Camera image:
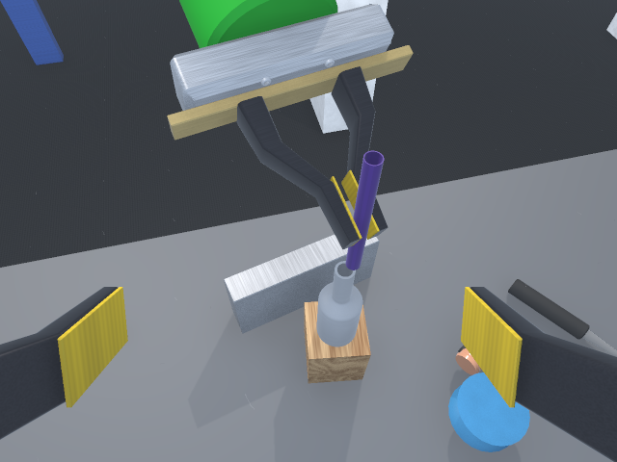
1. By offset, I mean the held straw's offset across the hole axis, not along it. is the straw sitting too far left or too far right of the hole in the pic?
too far right
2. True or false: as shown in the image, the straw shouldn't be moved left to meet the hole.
False
